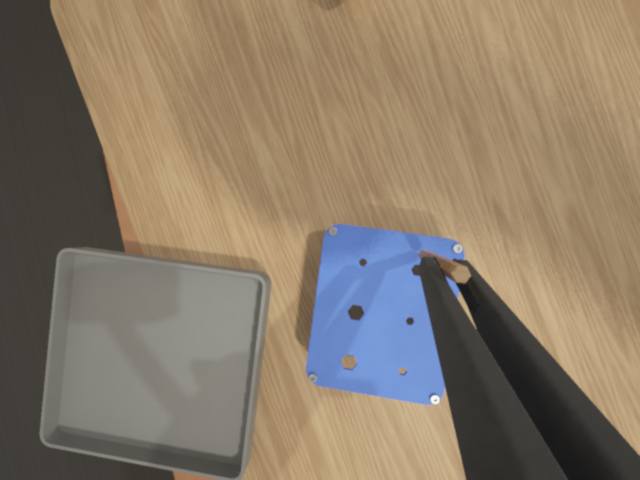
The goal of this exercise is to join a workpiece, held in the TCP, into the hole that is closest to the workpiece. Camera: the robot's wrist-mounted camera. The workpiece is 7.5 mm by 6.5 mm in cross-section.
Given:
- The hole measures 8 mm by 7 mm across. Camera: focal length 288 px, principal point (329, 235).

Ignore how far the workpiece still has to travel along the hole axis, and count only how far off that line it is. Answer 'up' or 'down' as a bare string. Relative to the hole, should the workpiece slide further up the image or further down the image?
down
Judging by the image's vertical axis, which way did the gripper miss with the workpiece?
Up
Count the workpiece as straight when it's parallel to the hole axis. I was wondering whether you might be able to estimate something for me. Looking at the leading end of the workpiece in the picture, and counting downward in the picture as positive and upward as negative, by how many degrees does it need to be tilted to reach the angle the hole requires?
+2°
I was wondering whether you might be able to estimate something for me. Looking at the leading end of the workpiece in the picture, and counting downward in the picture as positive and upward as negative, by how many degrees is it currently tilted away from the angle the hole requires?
-2°
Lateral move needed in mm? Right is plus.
-2.0 mm
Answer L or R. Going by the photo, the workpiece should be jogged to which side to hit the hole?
L
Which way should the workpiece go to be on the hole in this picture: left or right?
left
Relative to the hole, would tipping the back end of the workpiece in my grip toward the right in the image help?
Yes
